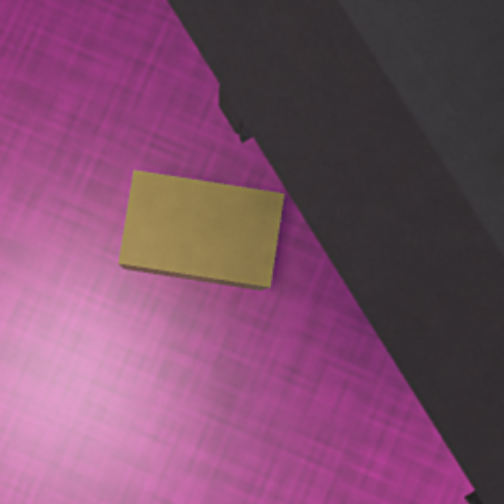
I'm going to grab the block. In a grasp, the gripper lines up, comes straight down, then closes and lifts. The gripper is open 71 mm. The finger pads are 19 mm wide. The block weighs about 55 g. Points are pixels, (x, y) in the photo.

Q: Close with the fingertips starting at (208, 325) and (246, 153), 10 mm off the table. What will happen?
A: It's held firmly, and lifts cleanly.
